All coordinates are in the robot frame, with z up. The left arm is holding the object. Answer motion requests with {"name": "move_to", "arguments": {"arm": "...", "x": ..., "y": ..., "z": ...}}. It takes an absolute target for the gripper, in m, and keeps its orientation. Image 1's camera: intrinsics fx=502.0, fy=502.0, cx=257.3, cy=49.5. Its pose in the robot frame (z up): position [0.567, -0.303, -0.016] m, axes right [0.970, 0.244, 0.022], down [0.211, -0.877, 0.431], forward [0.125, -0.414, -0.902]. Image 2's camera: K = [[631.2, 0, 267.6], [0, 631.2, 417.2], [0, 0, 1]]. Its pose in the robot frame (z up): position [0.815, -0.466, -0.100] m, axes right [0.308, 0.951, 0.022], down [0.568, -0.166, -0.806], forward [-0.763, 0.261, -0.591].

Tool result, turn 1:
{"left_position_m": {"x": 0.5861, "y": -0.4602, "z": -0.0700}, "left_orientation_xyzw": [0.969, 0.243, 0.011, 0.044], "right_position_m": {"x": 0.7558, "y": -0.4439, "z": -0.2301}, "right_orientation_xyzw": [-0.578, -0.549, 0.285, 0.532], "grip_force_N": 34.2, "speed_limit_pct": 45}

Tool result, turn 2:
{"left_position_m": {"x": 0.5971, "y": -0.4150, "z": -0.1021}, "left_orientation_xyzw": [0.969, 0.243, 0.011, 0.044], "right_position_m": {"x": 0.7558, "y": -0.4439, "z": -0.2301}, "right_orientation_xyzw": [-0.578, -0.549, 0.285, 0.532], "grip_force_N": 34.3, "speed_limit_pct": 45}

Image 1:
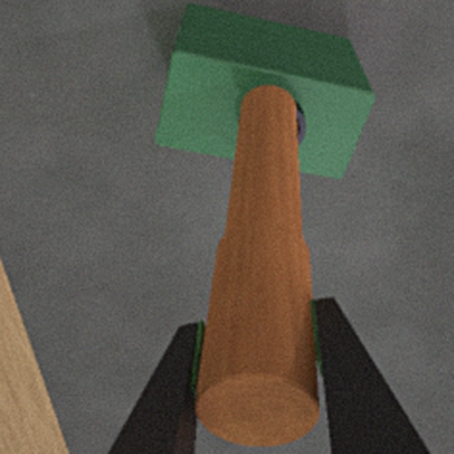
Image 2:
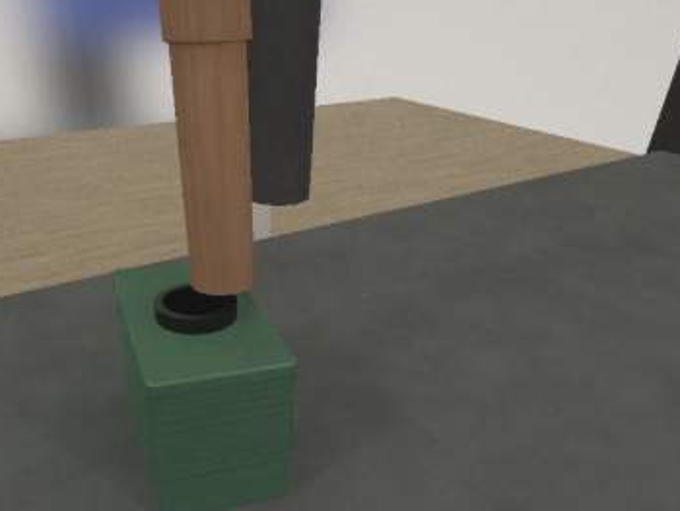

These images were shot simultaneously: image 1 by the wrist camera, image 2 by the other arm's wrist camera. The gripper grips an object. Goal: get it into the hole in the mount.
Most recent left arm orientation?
[0.969, 0.243, 0.011, 0.044]

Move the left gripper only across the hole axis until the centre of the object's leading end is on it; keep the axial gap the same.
{"name": "move_to", "arguments": {"arm": "left", "x": 0.6022, "y": -0.4267, "z": -0.1021}}

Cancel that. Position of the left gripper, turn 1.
{"x": 0.5861, "y": -0.4602, "z": -0.0700}

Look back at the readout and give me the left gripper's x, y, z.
{"x": 0.5971, "y": -0.4150, "z": -0.1021}
